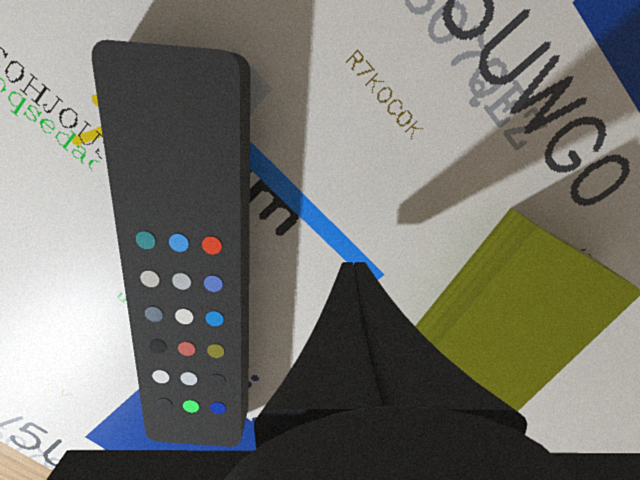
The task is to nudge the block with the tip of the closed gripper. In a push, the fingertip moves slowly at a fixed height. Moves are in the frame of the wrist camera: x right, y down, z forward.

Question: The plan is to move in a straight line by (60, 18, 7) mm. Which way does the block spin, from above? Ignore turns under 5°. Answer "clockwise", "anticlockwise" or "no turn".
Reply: no turn

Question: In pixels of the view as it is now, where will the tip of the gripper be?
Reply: (503, 313)

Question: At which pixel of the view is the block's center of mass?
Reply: (513, 313)

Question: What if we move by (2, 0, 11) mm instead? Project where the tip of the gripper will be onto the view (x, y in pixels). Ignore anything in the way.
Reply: (355, 268)
